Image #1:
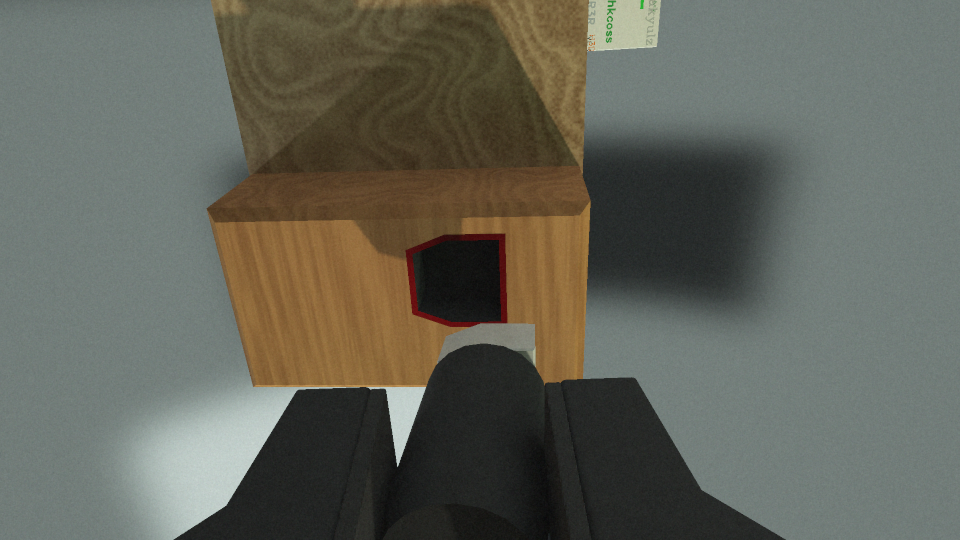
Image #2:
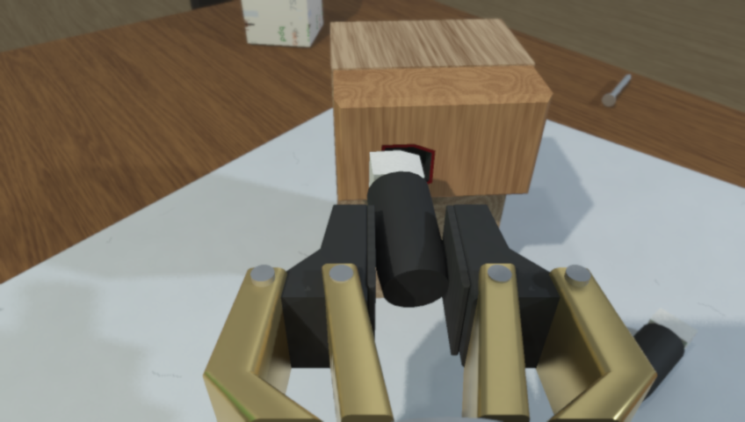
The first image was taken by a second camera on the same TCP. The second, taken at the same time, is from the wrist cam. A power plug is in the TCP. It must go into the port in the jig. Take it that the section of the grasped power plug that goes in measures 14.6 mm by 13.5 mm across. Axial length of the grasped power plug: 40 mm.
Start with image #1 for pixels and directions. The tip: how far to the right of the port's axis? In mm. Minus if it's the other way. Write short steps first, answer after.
Tip at [491, 366], port at [457, 282]
Gap along the axis ≈ 12.4 mm
Pushed straight in, it lands at [494, 323]
Its miss has a component of 41.6 px right
Scale that way ≈ 5.86 px/mm
Offset = 41.6 / 5.86 = 7.1 mm
Final answer: 7.1

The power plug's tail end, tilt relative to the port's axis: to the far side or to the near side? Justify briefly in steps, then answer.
If it were straight, the power plug would be seen about 36° from end-on
It's seen about 28° from end-on
Its tail end leans 36 - 28 = 8° to the near side, so its tip points to the far side
Final answer: near side

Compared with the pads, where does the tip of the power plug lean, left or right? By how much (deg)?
right, 5 deg

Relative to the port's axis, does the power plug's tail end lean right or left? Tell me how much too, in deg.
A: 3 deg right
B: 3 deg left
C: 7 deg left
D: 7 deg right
B

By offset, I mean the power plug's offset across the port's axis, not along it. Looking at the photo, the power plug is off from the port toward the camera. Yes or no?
No
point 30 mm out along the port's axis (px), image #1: [435, 395]
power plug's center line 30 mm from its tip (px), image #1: [470, 499]
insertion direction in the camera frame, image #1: [0.06, -0.44, 0.89]
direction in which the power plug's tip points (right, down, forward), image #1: [0.09, -0.32, 0.94]
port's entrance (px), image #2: [407, 168]
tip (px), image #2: [393, 170]
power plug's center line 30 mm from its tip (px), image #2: [409, 255]
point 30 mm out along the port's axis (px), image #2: [421, 233]
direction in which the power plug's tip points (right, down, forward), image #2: [-0.09, -0.72, 0.68]
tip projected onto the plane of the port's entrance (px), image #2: [389, 146]

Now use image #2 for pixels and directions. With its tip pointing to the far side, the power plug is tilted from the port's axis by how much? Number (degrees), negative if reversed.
-8

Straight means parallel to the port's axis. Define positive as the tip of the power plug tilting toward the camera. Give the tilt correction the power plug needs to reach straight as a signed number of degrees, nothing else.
-8
